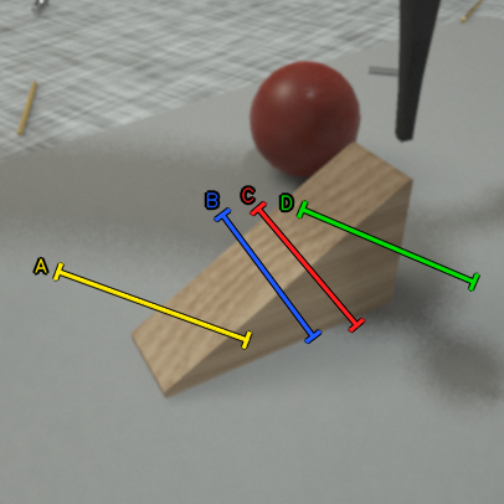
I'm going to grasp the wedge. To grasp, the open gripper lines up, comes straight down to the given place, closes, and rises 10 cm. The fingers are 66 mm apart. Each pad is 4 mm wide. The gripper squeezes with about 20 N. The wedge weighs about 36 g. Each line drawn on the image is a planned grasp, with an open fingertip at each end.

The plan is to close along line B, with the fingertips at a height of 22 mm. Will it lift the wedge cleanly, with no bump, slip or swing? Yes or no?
Yes
